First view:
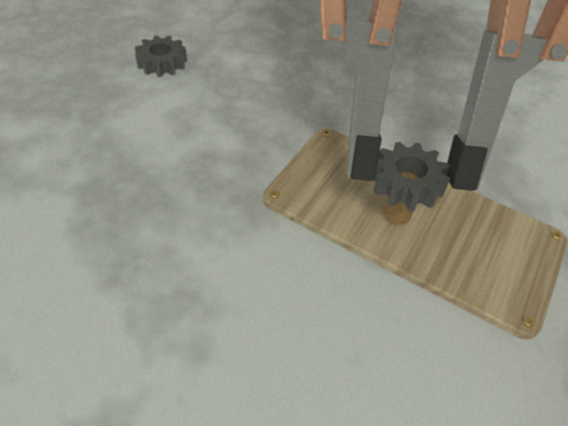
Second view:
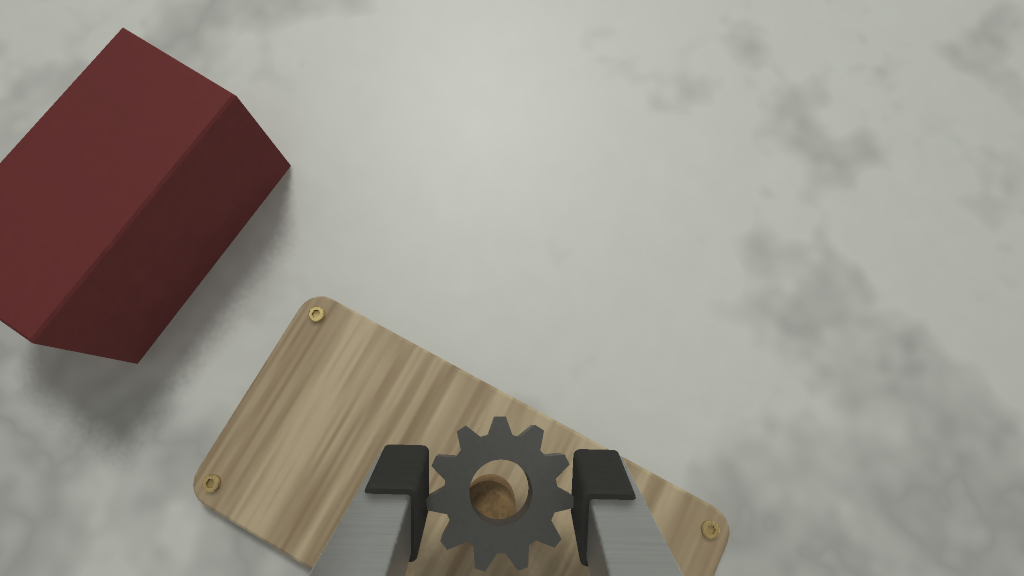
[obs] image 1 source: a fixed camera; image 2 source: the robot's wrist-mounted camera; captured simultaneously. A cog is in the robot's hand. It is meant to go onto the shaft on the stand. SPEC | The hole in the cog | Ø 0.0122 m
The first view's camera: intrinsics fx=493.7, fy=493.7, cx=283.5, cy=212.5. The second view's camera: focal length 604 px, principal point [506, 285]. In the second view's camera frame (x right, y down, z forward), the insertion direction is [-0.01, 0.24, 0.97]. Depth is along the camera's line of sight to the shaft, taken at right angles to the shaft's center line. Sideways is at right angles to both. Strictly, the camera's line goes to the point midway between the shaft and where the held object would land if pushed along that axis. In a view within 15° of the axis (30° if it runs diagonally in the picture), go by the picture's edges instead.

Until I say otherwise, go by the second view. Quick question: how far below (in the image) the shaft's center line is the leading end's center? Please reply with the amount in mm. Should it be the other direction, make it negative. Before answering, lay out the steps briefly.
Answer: Leading end at [498, 487], shaft at [488, 511]
Gap along the axis ≈ 1.3 mm
Pushed straight on, it lands at [499, 487]
Its miss has a component of 24.0 px toward the top of the picture
Scale that way ≈ 5.08 px/mm
Offset = 24.0 / 5.08 = 4.7 mm
Answer: -4.7
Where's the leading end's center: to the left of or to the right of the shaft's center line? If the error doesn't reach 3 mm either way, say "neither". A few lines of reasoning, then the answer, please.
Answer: Leading end at [498, 487], shaft at [488, 511]
Gap along the axis ≈ 1.3 mm
Pushed straight on, it lands at [499, 487]
Its miss has a component of 10.8 px to the right
Scale that way ≈ 4.81 px/mm
Offset = 10.8 / 4.81 = 2.2 mm
Answer: neither
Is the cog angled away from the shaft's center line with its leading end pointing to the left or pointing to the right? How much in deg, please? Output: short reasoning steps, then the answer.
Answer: Leading end at [498, 487]
10 mm back along its center line: [501, 493]
If it were straight, that would be at [498, 492]
The difference has a component of 2.6 px to the right
At about 5.24 px/mm, that's 2.6 / 5.24 = 0.5 mm
Its rear end leans asin(0.5 / 10) = 3° that way, so its leading end points to the left
Answer: 3° left
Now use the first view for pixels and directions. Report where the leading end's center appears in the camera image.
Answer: [407, 182]
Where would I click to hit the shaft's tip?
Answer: [411, 176]
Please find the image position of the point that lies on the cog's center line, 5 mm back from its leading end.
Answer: [410, 173]
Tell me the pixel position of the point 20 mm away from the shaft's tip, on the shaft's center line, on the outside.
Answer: [424, 139]
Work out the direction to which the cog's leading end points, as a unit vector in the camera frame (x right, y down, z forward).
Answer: [0.00, 0.64, 0.77]
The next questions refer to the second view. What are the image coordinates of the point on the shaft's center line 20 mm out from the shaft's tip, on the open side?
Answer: [485, 525]
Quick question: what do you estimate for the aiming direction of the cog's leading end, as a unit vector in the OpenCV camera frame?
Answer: [-0.06, 0.22, 0.97]
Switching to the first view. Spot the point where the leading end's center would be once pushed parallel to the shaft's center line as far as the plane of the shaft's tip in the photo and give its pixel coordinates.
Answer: [406, 184]
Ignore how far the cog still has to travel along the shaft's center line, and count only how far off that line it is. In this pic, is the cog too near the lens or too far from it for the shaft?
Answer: Too near
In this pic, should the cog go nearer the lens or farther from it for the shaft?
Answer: Farther
